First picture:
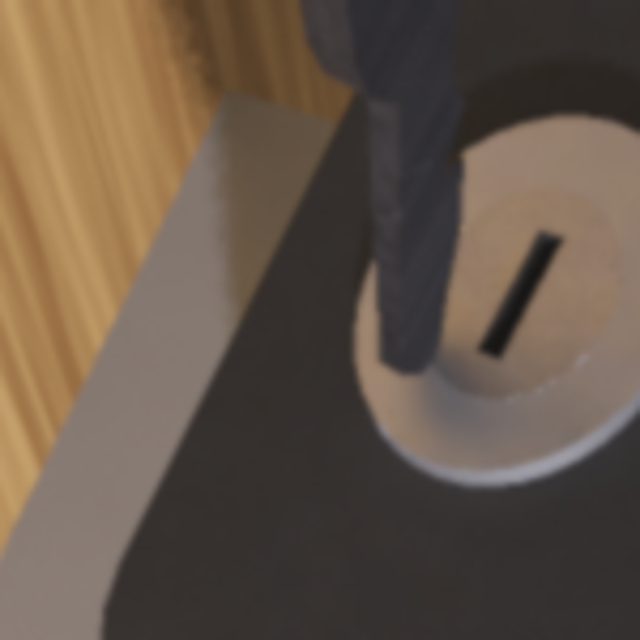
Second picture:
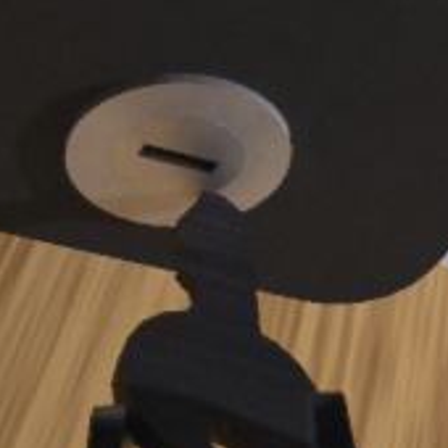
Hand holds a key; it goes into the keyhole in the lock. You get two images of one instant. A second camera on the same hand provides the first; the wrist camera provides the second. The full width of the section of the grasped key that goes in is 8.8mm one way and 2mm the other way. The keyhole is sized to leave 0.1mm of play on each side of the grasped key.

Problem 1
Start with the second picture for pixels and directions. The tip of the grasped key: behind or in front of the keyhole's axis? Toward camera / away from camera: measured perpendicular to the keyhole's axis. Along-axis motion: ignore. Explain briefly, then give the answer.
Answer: The second picture: tip at [210, 199], keyhole at [178, 158]
The first picture: tip at [420, 351], keyhole at [520, 295]
Let g be the gap along the axis, d the offset away from the second picture's camera, and s the offset to the right in the second picture
s ≈ 3.4 mm
In the second picture it looks 4.7 mm out along the axis: 0.78 g + 0.63 d - 0.01 s = 4.7
In the first picture it looks -7.7 mm across the axis (right is positive): -0.94 d - 0.35 s = -7.7
Solving: g = 0.5 mm, d = 6.9 mm
Final answer: Behind
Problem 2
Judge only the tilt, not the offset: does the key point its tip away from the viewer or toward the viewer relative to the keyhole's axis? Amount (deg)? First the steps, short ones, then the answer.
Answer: If it were straight, the key would be seen about 53° from end-on
It's seen about 36° from end-on
Its tail end leans 53 - 36 = 17° toward the viewer, so its tip points away from the viewer
Final answer: 17 deg away
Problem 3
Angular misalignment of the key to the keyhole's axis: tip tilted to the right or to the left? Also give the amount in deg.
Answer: 0 deg
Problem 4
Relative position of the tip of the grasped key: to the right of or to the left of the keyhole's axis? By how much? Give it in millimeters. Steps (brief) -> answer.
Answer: Tip at [210, 199], keyhole at [178, 158]
Gap along the axis ≈ 0.5 mm
Pushed straight in, it lands at [210, 195]
Its miss has a component of 30.4 px to the right
Scale that way ≈ 8.87 px/mm
Offset = 30.4 / 8.87 = 3.4 mm
Final answer: 3.4 mm right
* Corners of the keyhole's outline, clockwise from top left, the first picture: [539, 229], [566, 237], [500, 361], [474, 352]
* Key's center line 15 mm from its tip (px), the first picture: [419, 145]
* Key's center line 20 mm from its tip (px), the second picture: [215, 316]
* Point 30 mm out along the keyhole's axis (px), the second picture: [184, 408]
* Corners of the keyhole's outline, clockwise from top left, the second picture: [144, 143], [219, 162], [211, 174], [136, 155]
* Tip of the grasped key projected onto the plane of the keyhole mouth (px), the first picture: [423, 357]
